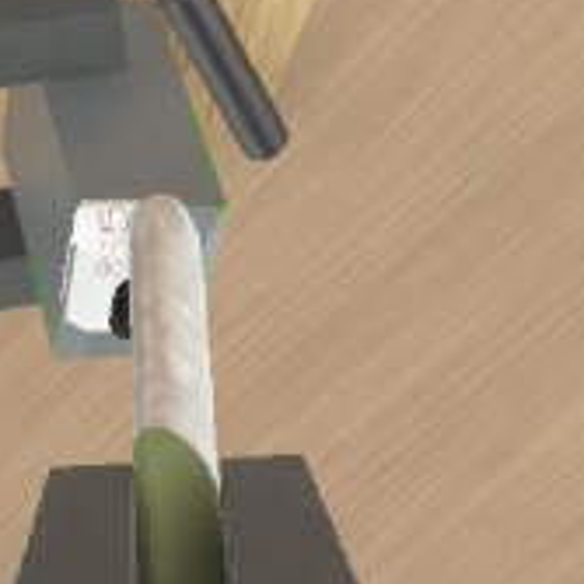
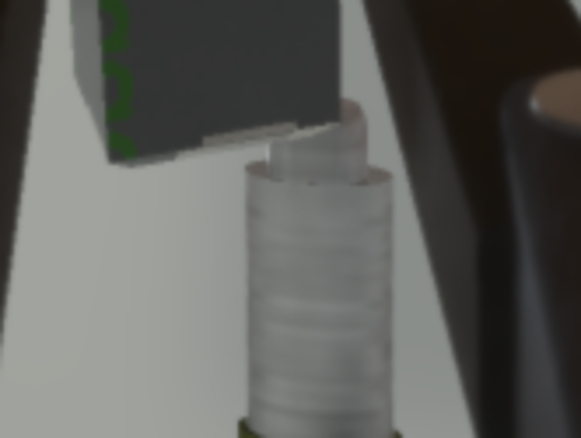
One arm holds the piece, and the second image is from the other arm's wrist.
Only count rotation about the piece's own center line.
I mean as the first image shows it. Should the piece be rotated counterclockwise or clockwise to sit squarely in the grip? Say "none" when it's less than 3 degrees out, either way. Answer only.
clockwise

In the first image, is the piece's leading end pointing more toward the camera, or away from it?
away

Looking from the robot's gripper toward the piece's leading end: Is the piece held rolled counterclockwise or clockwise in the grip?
counterclockwise

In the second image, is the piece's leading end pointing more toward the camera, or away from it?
toward
